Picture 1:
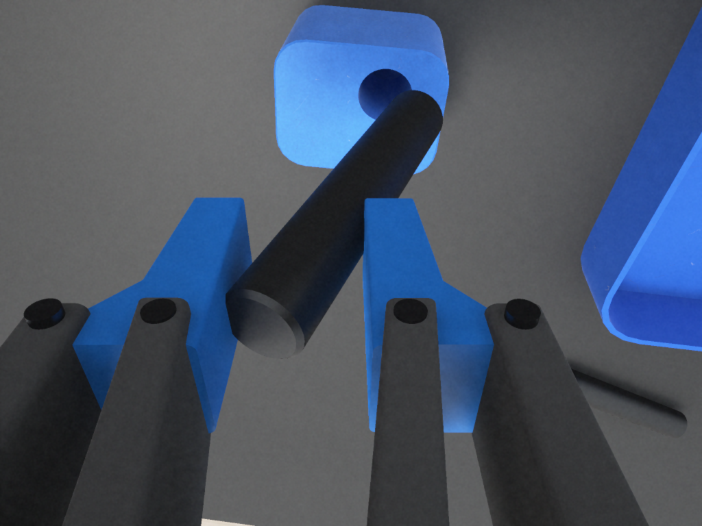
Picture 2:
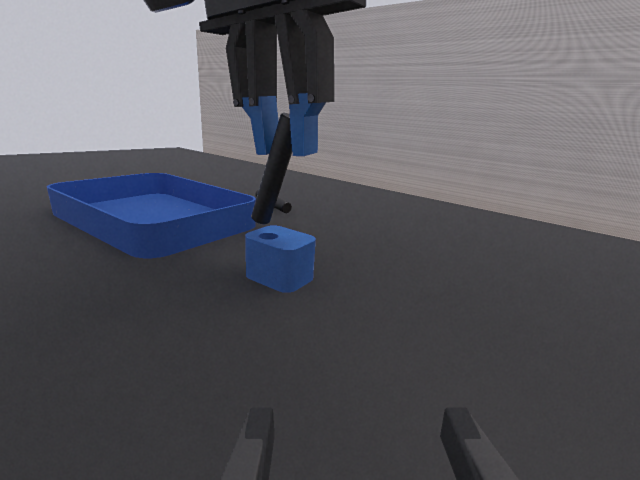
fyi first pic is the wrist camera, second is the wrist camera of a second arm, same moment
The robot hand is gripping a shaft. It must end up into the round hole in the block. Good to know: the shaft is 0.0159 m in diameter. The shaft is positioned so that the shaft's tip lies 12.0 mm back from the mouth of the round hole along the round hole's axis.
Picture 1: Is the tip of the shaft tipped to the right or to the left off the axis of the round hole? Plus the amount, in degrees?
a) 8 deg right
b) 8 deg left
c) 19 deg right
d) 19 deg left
c
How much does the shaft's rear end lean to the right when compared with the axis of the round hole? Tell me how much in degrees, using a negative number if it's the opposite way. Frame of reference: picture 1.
-19
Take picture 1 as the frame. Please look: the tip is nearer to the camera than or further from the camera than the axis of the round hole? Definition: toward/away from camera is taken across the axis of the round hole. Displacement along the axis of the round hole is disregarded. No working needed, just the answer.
Further
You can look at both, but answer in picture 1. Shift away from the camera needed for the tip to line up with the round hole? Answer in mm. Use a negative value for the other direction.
-1.1
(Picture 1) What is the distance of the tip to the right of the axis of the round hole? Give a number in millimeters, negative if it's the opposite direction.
9.0
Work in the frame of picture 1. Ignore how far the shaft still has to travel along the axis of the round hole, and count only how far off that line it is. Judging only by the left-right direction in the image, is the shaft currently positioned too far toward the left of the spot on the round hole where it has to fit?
No
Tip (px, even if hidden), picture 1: (416, 116)
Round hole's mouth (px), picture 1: (385, 96)
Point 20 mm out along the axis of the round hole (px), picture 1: (383, 125)
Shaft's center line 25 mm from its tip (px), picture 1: (385, 158)
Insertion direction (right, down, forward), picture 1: [0.08, -0.65, 0.76]
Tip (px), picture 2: (260, 219)
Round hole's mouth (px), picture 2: (268, 236)
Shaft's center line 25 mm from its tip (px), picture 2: (268, 192)
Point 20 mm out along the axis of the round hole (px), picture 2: (268, 212)
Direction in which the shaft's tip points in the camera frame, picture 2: [-0.34, 0.81, 0.48]
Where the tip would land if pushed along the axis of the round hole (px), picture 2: (260, 233)
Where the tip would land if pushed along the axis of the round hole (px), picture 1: (415, 99)
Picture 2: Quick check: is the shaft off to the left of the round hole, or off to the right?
It's off to the left.
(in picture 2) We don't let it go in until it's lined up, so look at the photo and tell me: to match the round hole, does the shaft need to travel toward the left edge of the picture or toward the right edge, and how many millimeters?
Toward the right edge, 6.6 mm
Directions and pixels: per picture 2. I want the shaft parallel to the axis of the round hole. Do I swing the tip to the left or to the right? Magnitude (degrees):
Right, 15 deg
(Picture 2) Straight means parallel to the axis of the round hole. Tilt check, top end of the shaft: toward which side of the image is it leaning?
Right
